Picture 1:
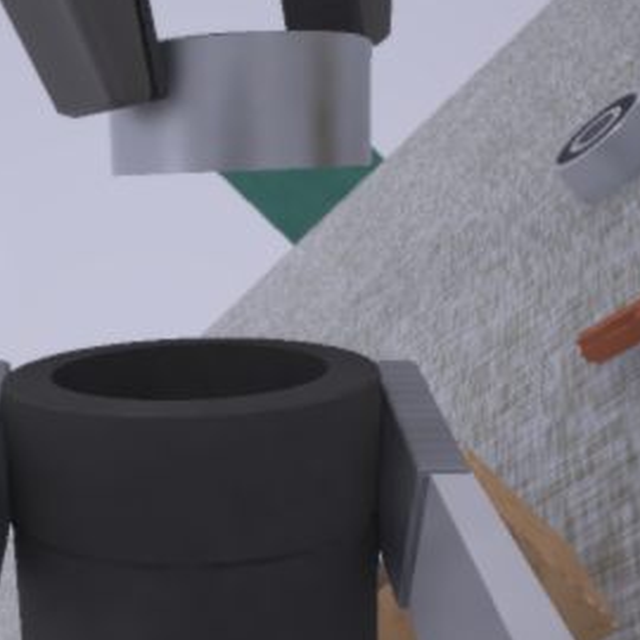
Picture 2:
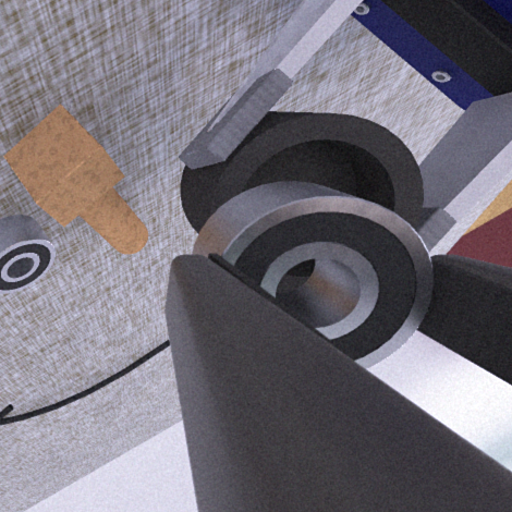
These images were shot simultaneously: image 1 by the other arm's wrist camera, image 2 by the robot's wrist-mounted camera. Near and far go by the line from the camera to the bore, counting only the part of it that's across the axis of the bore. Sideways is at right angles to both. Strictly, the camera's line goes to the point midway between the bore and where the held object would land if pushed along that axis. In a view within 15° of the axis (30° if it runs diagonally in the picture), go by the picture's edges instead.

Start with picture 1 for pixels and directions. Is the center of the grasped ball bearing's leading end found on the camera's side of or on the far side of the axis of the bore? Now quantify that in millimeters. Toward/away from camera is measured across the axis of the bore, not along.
16 mm to the far side

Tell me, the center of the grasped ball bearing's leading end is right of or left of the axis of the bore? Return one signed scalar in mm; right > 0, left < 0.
8

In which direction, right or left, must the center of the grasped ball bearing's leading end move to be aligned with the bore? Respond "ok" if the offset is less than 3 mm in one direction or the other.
Left
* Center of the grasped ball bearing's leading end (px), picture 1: (239, 170)
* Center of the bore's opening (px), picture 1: (188, 368)
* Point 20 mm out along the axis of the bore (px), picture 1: (183, 217)
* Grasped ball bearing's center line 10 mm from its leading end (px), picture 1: (237, 98)
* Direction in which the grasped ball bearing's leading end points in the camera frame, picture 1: [0.04, 0.97, 0.23]
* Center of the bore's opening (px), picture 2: (312, 211)
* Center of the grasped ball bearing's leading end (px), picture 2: (279, 263)
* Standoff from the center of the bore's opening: 25 mm
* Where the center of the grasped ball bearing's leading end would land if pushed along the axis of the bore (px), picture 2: (240, 232)
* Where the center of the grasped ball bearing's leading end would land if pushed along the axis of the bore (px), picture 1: (243, 345)
